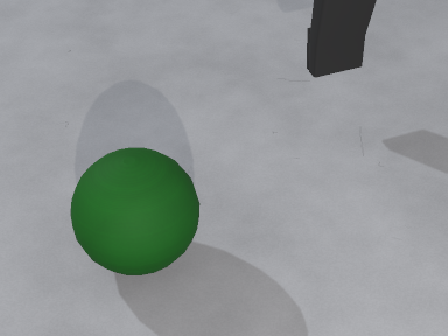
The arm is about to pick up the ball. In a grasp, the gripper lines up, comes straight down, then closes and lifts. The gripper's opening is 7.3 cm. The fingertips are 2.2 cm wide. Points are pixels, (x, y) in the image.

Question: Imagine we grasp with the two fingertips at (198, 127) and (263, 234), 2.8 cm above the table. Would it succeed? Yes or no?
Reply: No
